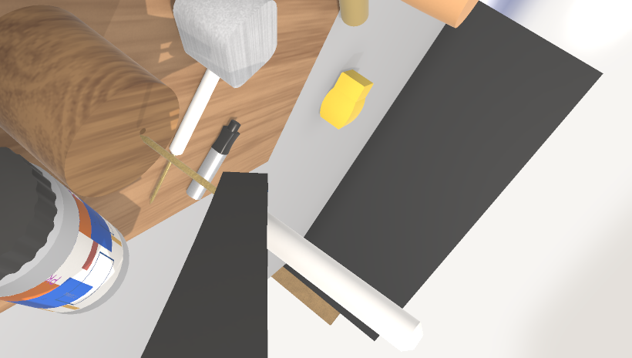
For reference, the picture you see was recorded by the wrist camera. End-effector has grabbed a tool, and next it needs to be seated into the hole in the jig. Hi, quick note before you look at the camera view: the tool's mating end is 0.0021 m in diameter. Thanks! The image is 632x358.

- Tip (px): [140, 135]
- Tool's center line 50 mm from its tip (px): [255, 220]
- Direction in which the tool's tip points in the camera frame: [-0.77, -0.50, 0.40]
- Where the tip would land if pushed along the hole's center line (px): [136, 131]
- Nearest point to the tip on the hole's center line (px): [146, 134]
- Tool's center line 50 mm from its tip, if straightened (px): [261, 233]
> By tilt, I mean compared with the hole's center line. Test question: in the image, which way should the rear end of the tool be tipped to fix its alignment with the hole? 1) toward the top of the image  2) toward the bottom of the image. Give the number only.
2
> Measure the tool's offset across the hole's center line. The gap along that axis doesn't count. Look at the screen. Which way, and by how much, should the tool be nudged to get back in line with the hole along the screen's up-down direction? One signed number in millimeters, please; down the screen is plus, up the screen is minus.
-1.5 mm
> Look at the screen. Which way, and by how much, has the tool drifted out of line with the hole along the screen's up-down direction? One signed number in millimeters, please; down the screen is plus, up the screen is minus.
+1.5 mm
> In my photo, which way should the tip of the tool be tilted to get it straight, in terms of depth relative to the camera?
Toward the camera
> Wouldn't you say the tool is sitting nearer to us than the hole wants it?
Yes
